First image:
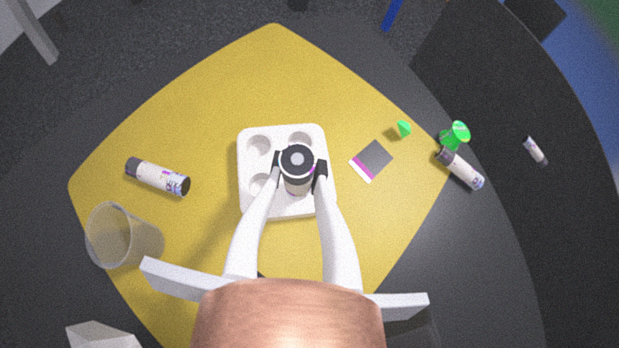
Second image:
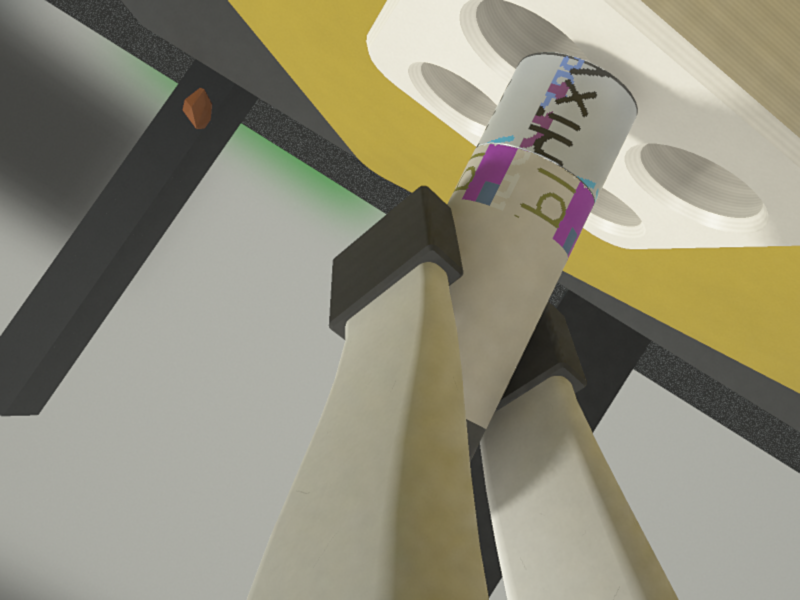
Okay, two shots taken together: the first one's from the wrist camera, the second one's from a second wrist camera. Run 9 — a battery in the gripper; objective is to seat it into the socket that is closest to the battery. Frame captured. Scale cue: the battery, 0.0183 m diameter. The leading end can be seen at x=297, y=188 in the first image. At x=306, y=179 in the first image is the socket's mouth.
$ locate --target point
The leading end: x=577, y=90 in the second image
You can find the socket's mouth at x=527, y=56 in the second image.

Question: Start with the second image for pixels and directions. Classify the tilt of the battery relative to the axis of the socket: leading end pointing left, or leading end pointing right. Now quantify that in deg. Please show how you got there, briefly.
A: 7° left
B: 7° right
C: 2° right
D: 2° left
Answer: Leading end at x=577, y=90
30 mm back along its center line: x=485, y=276
If it were straight, that would be at x=462, y=264
The difference has a component of 24.9 px right
At about 7.21 px/mm, that's 24.9 / 7.21 = 3.5 mm
Its tail end leans asin(3.5 / 30) = 7° that way, so its leading end points left
Answer: A
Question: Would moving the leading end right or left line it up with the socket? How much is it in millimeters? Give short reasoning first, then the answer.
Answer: Leading end at x=577, y=90, socket at x=527, y=56
Gap along the axis ≈ 2.5 mm
Pushed straight in, it lands at x=586, y=75
Its miss has a component of 59.8 px right
Scale that way ≈ 6.85 px/mm
Offset = 59.8 / 6.85 = 8.7 mm
Answer: Left, 8.7 mm
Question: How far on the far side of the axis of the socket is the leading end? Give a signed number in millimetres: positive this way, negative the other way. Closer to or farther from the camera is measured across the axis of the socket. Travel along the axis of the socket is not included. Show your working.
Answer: The second image: leading end at x=577, y=90, socket at x=527, y=56
The first image: leading end at x=297, y=188, socket at x=306, y=179
Let g be the gap along the axis, d the offset away from the second image's camera, and s the offset to the right in the second image
s ≈ 8.7 mm
In the second image it looks 0.0 mm out along the axis: 0.91 g + 0.42 d - 0.02 s = 0.0
In the first image it looks -3.3 mm across the axis (right is positive): -0.65 d - 0.76 s = -3.3
Solving: g = 2.5 mm, d = -5.1 mm
Answer: -5.1
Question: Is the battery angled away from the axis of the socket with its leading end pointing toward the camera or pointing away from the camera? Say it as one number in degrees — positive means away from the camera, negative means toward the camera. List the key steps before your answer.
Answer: Leading end at x=577, y=90
30 mm back along its center line: x=485, y=276
If it were straight, that would be at x=462, y=264
The difference has a component of 1.4 px toward the camera
At about 1.25 px/mm, that's 1.4 / 1.25 = 1.1 mm
Its tail end leans asin(1.1 / 30) = 2° that way, so its leading end points away from the camera
Answer: 2
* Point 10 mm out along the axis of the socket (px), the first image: x=307, y=175
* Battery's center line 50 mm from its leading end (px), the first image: x=297, y=168
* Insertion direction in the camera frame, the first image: [-0.14, 0.34, 0.93]
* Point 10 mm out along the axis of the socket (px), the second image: x=491, y=110
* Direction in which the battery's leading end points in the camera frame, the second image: [0.45, -0.89, 0.11]
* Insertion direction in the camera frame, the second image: [0.55, -0.83, 0.07]
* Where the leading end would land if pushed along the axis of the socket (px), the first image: x=297, y=189
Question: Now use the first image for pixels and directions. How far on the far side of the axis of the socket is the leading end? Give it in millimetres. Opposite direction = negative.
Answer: -9.5
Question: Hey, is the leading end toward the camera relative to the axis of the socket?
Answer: Yes
